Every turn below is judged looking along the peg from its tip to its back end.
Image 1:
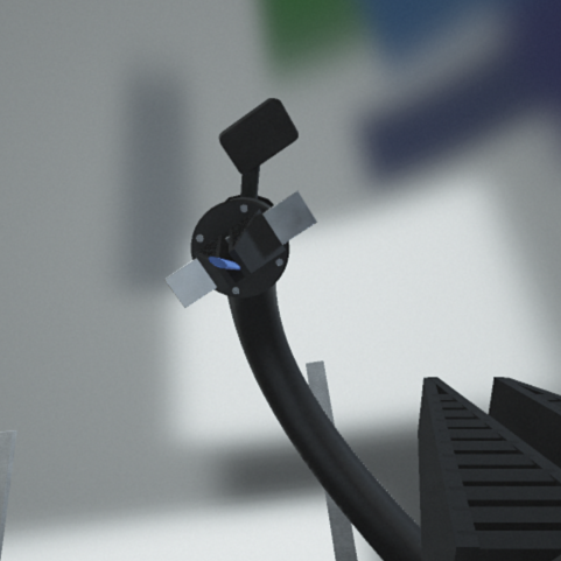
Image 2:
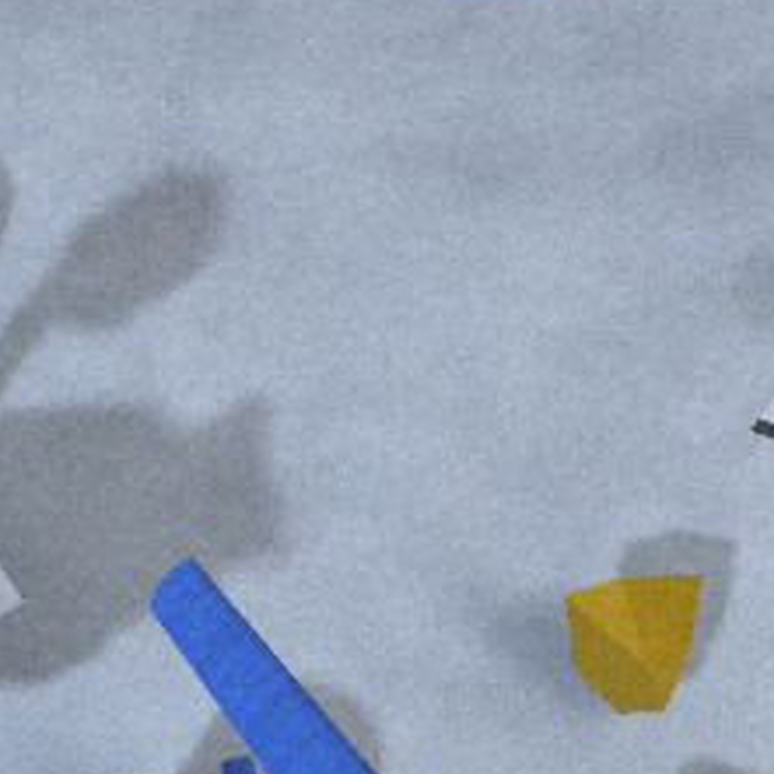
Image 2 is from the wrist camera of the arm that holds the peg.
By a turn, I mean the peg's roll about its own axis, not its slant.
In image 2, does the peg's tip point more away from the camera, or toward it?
Away
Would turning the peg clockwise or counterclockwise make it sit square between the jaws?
Clockwise
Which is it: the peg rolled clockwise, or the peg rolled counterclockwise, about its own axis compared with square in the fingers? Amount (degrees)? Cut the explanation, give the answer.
32° counterclockwise
